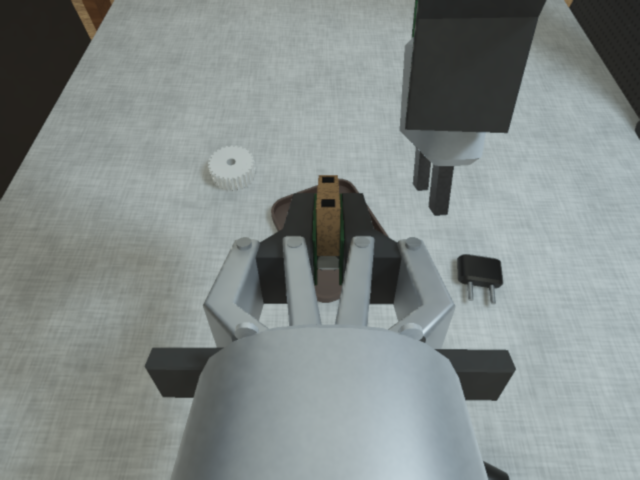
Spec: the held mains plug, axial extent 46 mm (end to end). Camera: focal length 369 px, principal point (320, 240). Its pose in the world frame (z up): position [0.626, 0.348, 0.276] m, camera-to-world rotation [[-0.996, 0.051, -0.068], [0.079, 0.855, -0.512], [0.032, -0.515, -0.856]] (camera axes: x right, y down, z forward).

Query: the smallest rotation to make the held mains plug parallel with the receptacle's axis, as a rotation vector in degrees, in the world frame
[-3, -1, 0]

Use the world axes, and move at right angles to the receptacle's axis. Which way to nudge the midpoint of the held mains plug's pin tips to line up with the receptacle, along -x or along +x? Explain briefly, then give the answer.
Move right ≈ -33.3 mm, along [-0.97, 0.21, 0.12]
Move to the far side ≈ 8.0 mm, along [-0.24, -0.85, -0.48]
x: -33.3 × -0.97 + 8.0 × -0.24 = 30.4 mm
=> +x

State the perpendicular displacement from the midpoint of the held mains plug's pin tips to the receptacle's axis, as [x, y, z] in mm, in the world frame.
[30.4, -13.7, -7.7]

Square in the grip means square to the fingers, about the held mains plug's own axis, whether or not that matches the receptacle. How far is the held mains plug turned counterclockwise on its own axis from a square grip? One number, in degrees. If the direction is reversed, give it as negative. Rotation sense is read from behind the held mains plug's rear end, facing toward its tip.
11

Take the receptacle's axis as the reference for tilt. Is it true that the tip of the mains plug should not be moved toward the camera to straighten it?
Yes

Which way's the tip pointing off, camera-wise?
Toward the camera.

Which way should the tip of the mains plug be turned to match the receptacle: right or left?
Left

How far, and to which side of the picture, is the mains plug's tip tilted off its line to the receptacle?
2° to the right

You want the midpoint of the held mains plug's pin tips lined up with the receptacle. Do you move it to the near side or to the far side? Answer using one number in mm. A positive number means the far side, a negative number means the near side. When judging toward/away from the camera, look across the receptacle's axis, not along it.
8.0

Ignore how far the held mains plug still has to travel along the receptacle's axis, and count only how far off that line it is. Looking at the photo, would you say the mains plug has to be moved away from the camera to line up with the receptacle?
Yes

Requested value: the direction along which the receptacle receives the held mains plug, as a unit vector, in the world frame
[0.00, 0.49, -0.87]

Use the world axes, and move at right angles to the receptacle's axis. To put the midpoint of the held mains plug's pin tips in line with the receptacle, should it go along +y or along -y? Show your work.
Move right ≈ -33.3 mm, along [-0.97, 0.21, 0.12]
Move to the far side ≈ 8.0 mm, along [-0.24, -0.85, -0.48]
y: -33.3 × 0.21 + 8.0 × -0.85 = -13.8 mm
=> -y
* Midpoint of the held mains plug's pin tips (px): (428, 199)
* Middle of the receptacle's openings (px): (328, 190)
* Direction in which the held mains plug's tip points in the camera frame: [0.03, 0.90, 0.44]
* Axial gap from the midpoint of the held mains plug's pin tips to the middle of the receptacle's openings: 1.9 mm
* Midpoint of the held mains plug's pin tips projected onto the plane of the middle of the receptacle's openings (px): (427, 204)
